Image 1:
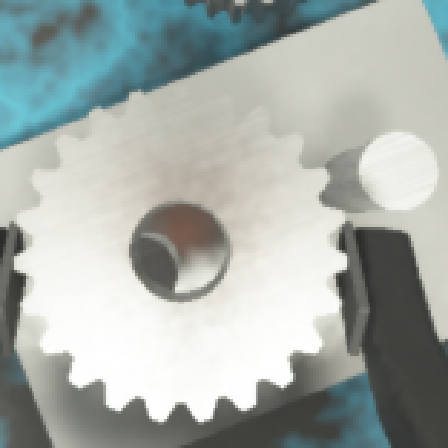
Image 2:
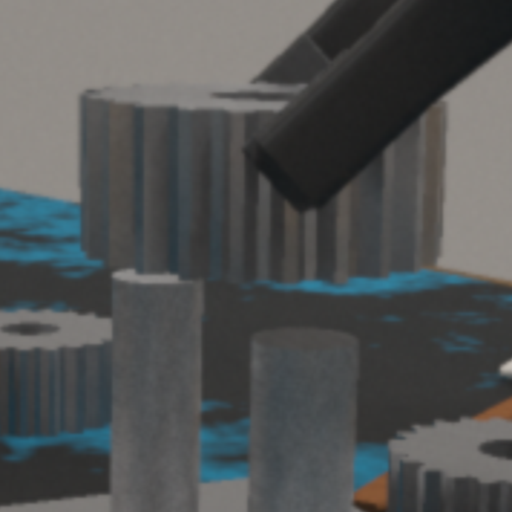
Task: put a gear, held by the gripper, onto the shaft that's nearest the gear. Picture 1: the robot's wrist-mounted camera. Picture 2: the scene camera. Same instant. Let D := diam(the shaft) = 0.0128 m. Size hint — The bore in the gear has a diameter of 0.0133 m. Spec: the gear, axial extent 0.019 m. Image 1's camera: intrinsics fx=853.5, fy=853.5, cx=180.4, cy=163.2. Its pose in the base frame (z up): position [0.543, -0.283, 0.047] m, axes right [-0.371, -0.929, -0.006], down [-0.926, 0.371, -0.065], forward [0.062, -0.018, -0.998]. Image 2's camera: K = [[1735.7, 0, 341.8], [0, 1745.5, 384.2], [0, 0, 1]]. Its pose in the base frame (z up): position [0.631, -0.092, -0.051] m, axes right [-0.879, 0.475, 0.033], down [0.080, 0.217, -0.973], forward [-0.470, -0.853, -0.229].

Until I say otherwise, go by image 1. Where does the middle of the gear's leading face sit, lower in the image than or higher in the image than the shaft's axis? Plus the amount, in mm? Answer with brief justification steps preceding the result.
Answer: Leading end at (182, 247), shaft at (138, 275)
Gap along the axis ≈ 9.3 mm
Pushed straight on, it lands at (182, 245)
Its miss has a component of 30.1 px toward the top of the picture
Scale that way ≈ 6.16 px/mm
Offset = 30.1 / 6.16 = 4.9 mm
Answer: 4.9 mm higher
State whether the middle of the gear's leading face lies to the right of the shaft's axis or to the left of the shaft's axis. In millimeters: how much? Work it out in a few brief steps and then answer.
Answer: Leading end at (182, 247), shaft at (138, 275)
Gap along the axis ≈ 9.3 mm
Pushed straight on, it lands at (182, 245)
Its miss has a component of 43.8 px right
Scale that way ≈ 6.12 px/mm
Offset = 43.8 / 6.12 = 7.2 mm
Answer: 7.2 mm right
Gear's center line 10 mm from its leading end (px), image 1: (181, 249)
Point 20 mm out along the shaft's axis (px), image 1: (130, 285)
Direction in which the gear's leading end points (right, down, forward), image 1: [0.01, 0.07, 1.00]
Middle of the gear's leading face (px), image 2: (261, 251)
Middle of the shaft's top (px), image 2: (305, 338)
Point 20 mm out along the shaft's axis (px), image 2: (309, 170)
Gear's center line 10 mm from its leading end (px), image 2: (263, 169)
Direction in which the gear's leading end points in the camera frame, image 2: [-0.03, 0.97, 0.24]
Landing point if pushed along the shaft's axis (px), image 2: (260, 326)
